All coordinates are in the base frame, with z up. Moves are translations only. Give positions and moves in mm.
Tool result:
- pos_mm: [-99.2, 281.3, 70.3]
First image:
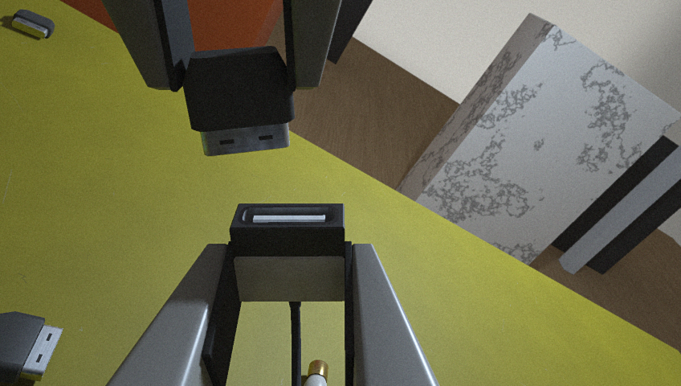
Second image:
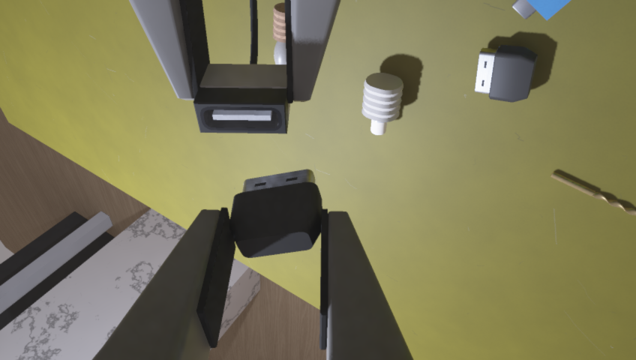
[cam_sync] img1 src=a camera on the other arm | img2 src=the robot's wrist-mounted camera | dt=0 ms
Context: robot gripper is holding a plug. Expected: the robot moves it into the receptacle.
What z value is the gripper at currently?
70.3 mm

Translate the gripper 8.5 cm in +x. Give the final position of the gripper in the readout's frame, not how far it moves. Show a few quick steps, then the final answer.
Now at [-99.2, 281.3, 70.3]
Move by [85.0, 0.0, 0.0]
x: -99.2 + 85.0 = -14.2
y: 281.3 + 0.0 = 281.3
z: 70.3 + 0.0 = 70.3
So: [-14.2, 281.3, 70.3]
